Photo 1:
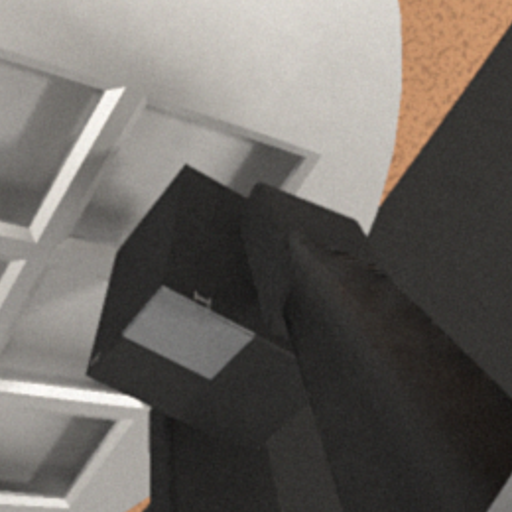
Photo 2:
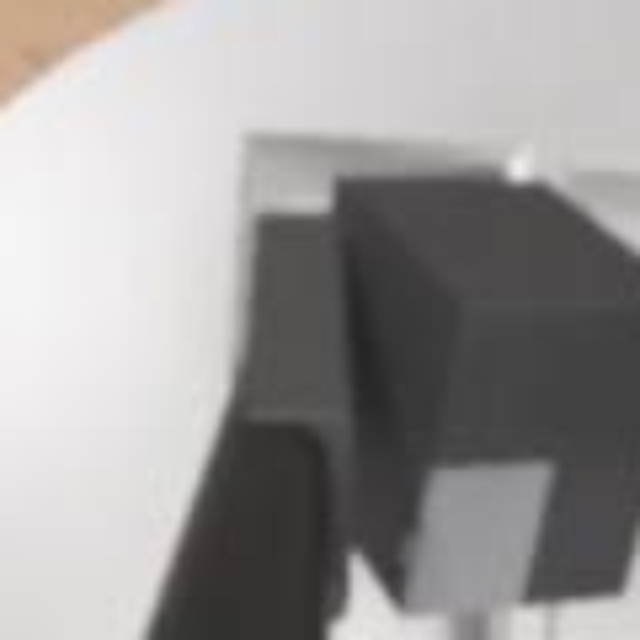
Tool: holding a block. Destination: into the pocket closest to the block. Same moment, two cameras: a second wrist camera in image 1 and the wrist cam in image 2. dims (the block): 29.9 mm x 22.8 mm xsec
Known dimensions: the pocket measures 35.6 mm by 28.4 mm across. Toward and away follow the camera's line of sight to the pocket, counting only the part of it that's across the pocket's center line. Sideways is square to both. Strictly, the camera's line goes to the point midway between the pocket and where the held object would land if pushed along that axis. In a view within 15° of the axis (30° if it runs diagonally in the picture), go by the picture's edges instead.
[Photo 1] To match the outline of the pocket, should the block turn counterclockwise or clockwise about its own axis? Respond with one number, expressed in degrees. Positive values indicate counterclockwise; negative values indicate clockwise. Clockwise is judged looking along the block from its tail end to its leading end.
0

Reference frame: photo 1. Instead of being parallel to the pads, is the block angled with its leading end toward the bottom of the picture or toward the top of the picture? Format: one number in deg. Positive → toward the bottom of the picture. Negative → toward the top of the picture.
-21

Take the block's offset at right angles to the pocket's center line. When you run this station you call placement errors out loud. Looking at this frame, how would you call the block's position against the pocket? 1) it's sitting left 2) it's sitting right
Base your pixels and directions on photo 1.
2

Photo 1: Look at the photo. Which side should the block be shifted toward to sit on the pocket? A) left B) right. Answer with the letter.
A

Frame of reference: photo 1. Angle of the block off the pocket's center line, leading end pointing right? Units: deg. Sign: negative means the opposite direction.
23

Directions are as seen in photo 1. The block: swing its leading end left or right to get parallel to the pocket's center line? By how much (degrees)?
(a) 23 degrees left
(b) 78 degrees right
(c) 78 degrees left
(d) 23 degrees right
a

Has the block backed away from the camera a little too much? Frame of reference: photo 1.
Yes

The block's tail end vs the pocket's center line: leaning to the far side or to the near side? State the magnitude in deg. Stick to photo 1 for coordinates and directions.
Near side, 14 degrees

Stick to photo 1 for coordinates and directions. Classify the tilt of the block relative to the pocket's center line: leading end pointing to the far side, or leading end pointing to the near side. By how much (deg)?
Far side, 14 degrees

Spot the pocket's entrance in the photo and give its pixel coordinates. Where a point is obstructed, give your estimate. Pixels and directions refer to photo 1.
(192, 199)

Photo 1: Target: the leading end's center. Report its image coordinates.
(226, 250)

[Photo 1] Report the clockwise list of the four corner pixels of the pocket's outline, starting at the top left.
(148, 107), (308, 160), (228, 276), (69, 240)

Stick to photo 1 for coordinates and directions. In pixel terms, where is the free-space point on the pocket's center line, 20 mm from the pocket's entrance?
(236, 274)

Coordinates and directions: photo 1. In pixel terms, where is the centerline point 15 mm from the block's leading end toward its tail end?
(218, 312)

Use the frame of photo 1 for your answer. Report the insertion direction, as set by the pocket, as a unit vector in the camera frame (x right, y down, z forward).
[-0.31, -0.64, 0.70]

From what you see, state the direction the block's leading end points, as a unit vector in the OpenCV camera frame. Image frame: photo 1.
[0.15, -0.65, 0.74]

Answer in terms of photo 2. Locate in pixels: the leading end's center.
(413, 314)

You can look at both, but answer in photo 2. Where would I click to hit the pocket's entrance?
(379, 320)

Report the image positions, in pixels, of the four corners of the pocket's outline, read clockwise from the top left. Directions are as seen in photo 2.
(258, 149), (511, 164), (499, 488), (242, 483)

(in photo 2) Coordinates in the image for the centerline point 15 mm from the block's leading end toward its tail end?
(479, 385)

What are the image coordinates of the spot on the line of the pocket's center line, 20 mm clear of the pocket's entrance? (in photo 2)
(429, 327)

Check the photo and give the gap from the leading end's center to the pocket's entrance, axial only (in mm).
14 mm

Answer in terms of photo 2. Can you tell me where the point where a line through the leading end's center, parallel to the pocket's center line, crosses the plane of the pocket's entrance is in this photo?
(380, 310)

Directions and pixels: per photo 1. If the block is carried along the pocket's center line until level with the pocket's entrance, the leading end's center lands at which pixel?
(197, 200)

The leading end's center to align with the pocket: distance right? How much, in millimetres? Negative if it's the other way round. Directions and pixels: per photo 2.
0

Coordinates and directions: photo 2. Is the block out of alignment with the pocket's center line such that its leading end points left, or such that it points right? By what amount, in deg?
Left, 11 degrees

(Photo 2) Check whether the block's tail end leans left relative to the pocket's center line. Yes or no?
No
